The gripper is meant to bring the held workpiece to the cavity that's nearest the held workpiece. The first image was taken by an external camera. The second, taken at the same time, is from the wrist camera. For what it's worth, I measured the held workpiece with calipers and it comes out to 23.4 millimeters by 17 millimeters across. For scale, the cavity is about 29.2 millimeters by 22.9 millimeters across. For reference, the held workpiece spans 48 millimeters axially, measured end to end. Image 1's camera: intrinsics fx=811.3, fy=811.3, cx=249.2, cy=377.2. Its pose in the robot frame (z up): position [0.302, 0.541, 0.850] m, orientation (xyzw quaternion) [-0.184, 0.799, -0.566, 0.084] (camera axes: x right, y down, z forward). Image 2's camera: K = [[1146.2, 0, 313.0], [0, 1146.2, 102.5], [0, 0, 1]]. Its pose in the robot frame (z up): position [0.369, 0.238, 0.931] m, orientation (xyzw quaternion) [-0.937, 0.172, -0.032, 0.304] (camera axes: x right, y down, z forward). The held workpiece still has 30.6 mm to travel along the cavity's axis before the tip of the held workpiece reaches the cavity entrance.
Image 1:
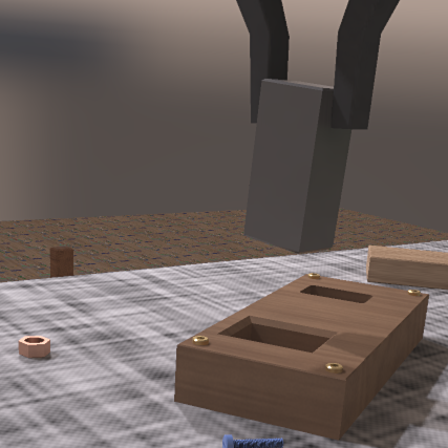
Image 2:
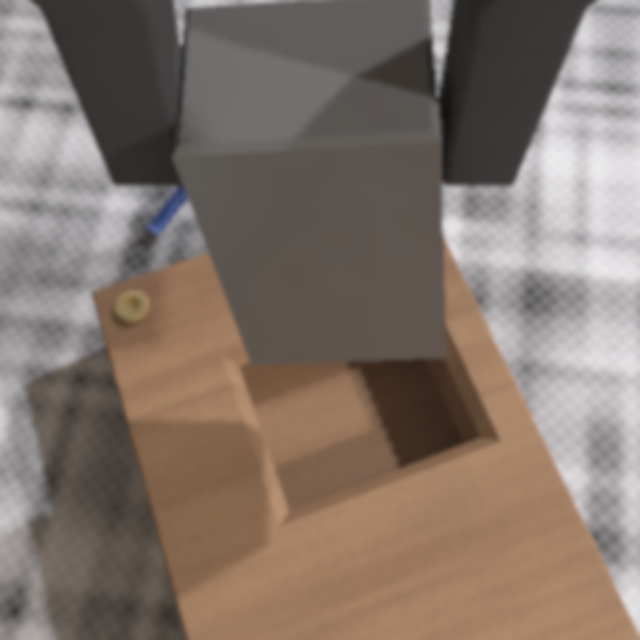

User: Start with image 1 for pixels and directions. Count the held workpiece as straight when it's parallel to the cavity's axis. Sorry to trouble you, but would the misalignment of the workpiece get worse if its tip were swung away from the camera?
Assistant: Yes
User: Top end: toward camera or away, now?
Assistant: toward
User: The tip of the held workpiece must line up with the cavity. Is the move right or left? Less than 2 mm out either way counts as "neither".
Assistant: neither
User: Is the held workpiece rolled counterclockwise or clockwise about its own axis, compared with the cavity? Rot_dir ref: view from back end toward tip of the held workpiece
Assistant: Clockwise
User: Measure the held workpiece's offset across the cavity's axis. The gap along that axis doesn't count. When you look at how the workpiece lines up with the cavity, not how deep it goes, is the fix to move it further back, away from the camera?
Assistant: Yes
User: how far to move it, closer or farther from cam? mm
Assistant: farther, 1.0 mm
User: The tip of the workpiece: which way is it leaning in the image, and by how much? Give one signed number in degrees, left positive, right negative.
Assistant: 3°
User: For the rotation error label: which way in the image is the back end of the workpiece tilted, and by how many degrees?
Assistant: Right, 3°
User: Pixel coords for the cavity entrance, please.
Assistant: [279, 333]
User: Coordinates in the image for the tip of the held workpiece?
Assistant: [287, 242]
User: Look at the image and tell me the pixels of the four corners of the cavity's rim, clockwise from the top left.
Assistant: [225, 333], [252, 317], [331, 332], [309, 350]
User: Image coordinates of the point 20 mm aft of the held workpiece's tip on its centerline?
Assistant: [296, 179]
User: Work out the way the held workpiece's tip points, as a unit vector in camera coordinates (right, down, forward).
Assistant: [-0.12, 0.92, 0.38]
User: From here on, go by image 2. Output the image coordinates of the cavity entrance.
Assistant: [356, 396]
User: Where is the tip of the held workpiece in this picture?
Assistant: [347, 299]
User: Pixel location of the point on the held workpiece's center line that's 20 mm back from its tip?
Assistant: [333, 219]
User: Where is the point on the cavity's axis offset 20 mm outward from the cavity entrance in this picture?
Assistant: [354, 339]
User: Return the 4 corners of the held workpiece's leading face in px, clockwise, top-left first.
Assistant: [261, 247], [432, 239], [440, 354], [258, 362]
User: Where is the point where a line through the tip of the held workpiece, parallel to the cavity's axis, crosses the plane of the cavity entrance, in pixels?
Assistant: [351, 391]
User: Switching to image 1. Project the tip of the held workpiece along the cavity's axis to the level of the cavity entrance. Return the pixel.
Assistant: [279, 333]
